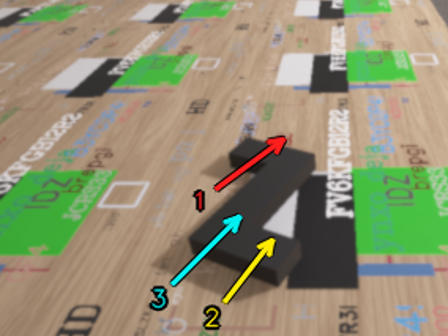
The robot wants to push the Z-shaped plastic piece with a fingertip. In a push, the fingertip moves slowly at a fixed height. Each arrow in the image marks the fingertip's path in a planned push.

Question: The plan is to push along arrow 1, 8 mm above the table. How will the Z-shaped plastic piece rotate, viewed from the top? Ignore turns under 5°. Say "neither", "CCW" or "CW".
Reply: CW
